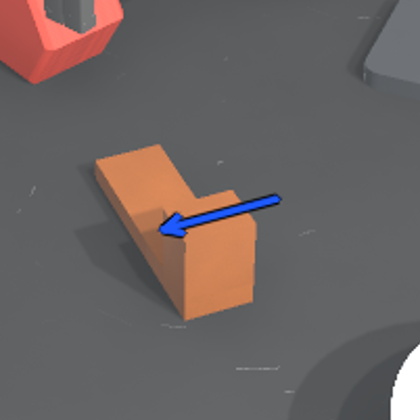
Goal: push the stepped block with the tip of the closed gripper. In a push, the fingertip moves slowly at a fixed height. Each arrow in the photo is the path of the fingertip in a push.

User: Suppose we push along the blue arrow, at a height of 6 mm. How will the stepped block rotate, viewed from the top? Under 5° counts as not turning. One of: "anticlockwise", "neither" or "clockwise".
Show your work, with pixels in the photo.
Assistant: The push goes from [276, 199] to [163, 229].
In the photo, it goes mostly left.
The center of mass is at [186, 235]. Projected to the push's height, it's at [186, 250].
The push's line passes above the center of mass.
Pushing left, above the center of mass, turns it counterclockwise.
Answer: anticlockwise
